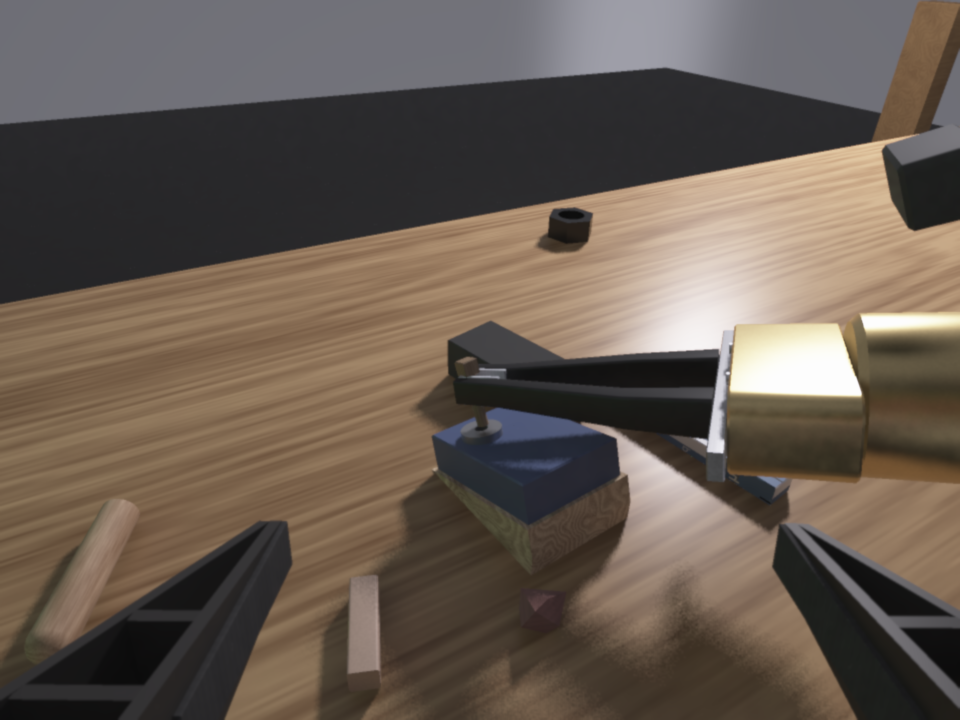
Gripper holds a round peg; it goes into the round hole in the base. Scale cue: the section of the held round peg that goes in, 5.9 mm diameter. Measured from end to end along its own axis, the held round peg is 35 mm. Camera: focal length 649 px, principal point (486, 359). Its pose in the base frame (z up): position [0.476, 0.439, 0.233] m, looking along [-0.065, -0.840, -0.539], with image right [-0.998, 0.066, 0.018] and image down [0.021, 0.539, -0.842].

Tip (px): (483, 424)
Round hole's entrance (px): (481, 428)
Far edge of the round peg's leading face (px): (482, 422)
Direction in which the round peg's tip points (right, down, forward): [0.25, 0.93, 0.25]
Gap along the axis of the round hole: 0.5 mm
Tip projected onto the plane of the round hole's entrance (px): (483, 425)
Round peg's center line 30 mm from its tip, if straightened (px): (473, 368)
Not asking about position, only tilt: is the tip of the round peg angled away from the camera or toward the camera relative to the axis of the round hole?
Toward
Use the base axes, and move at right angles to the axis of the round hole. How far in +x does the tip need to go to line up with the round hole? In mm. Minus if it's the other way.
1.2
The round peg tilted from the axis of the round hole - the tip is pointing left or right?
Right
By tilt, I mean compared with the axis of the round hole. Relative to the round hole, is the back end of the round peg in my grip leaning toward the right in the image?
No
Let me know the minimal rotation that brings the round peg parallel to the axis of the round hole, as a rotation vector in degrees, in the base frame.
[-4, -5, -1]
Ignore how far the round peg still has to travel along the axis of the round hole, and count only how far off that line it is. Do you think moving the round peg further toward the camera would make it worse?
No
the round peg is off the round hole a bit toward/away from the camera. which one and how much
away, 2.7 mm
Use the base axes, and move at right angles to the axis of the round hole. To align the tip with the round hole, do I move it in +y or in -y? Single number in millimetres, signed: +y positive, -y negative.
2.7
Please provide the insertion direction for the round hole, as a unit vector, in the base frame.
[-0.16, 0.25, -0.95]
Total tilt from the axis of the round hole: 6°
